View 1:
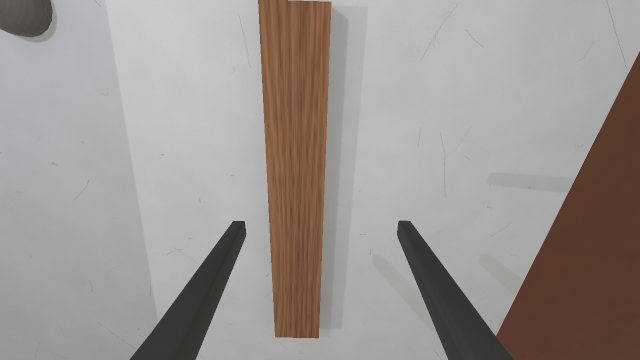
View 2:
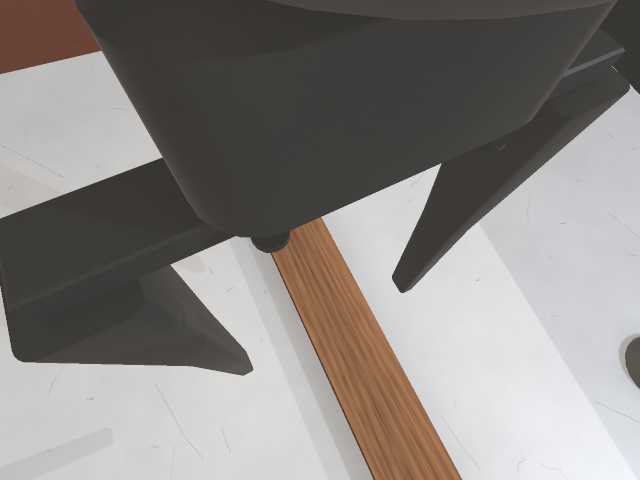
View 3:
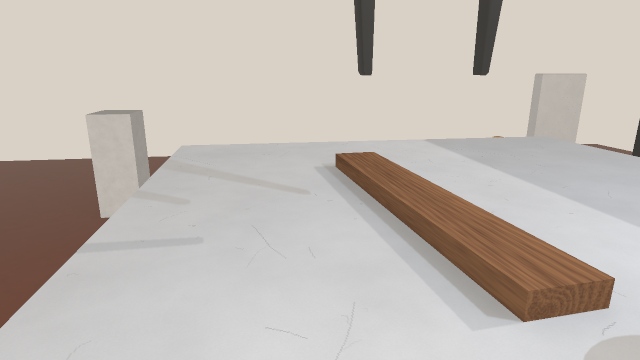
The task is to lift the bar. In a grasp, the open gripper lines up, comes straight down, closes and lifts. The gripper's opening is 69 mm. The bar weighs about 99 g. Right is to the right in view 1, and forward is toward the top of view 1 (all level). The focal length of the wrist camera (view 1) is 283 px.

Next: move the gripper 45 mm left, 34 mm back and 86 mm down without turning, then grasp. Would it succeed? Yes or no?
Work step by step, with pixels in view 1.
Open fingertips: [220, 204] and [308, 204]
Their height above the table: 9 mm
Way in: a finger hits the bar at [308, 211].
Answer: No
